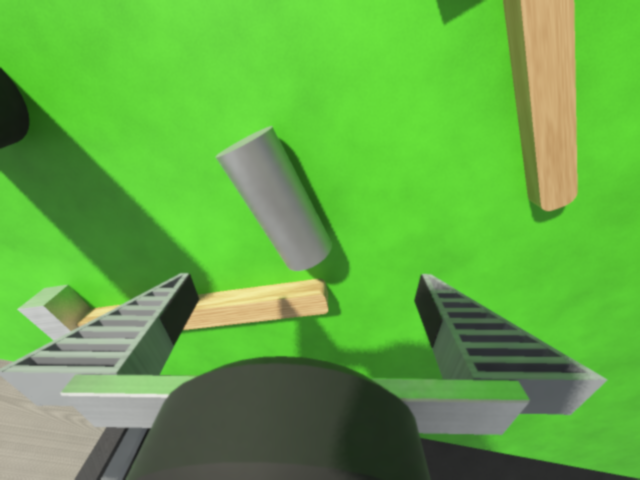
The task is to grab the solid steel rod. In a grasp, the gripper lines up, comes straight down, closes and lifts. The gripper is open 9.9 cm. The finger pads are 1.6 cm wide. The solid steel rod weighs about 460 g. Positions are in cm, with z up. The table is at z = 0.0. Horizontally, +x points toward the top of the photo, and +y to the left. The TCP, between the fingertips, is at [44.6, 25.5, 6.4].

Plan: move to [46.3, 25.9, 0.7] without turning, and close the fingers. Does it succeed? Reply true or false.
true

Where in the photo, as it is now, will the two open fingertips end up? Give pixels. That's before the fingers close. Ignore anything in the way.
[221, 198] and [389, 198]
